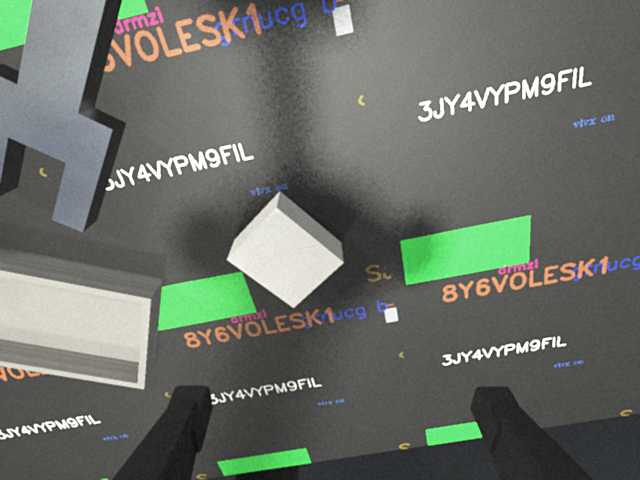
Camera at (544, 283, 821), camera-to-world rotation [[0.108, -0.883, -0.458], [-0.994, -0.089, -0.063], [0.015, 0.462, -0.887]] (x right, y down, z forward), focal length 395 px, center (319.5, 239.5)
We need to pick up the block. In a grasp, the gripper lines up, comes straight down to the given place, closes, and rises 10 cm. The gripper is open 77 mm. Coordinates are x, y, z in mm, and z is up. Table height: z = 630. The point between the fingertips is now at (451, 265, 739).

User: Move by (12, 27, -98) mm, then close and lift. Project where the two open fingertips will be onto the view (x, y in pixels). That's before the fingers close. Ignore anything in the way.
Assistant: (200, 215) and (355, 217)

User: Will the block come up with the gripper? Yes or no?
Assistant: No

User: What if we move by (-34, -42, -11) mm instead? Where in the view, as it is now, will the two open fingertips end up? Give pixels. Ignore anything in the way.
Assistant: (338, 445) and (547, 445)

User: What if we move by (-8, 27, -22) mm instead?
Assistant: (149, 356) and (369, 357)

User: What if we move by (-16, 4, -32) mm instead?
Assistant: (219, 357) and (419, 358)

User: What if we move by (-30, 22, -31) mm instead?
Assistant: (175, 382) and (369, 383)
